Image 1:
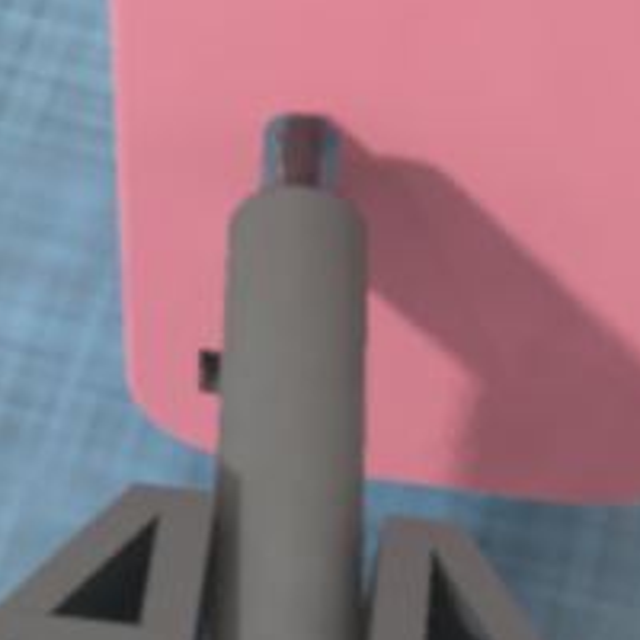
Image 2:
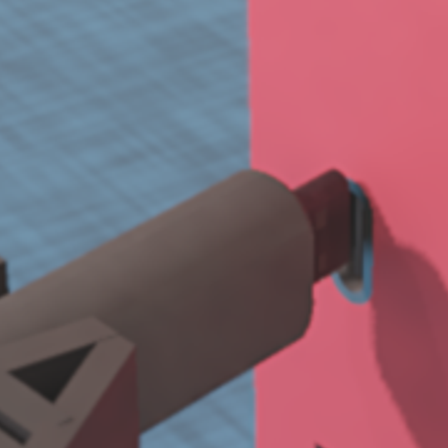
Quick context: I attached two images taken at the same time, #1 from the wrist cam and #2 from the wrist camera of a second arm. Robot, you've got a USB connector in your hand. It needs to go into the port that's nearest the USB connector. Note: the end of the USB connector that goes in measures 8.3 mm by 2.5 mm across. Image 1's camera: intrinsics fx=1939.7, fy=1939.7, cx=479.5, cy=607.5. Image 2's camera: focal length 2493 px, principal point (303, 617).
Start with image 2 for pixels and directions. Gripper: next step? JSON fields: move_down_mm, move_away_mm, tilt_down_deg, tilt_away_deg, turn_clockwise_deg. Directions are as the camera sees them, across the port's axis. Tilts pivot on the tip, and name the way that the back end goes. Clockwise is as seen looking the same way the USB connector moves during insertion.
{"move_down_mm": 1.9, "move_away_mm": 1.7, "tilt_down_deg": -3, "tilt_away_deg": 4, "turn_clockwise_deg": 0}
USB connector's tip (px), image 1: (299, 155)
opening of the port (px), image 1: (298, 165)
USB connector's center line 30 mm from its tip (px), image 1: (285, 584)
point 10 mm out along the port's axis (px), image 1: (280, 293)
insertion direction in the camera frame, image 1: [0.07, -0.90, 0.43]
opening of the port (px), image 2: (351, 241)
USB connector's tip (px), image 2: (339, 217)
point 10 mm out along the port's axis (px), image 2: (250, 290)
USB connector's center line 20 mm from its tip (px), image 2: (144, 328)
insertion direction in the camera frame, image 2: [0.74, -0.43, 0.51]
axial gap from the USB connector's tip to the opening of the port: 0.12 cm
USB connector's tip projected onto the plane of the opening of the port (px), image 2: (351, 211)
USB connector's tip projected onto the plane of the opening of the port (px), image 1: (301, 140)
